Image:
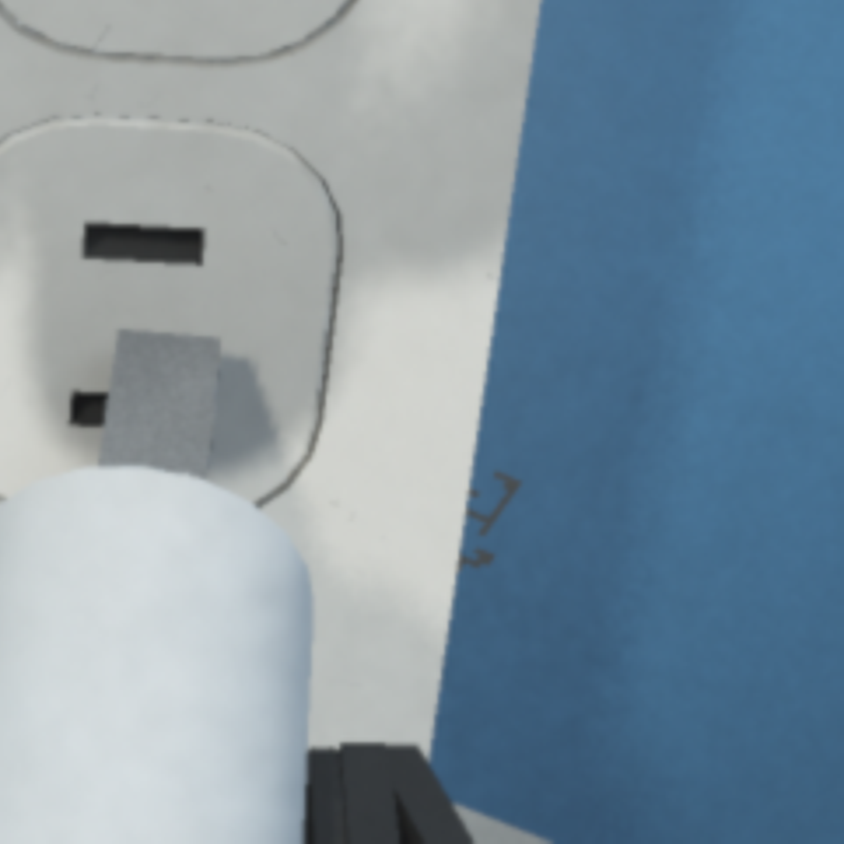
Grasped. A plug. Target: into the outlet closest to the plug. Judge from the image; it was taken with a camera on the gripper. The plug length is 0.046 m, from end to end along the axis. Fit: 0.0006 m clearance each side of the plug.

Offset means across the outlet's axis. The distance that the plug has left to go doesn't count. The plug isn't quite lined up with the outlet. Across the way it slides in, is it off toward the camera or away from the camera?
away
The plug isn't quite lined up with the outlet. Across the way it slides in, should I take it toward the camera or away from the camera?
toward
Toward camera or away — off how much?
4.6 mm away from the camera.
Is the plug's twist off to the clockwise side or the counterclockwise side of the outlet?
counterclockwise
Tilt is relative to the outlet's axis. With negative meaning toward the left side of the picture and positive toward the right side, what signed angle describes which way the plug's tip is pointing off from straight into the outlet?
+6.3°
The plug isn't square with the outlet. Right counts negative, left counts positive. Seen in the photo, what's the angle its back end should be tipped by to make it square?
-6.3°
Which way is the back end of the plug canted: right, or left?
It's canted left.
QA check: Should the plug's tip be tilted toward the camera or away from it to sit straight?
The tip should be tilted 7.3° away from the camera.
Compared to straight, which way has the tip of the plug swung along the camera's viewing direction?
Toward the camera
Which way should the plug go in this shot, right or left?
It should go left.
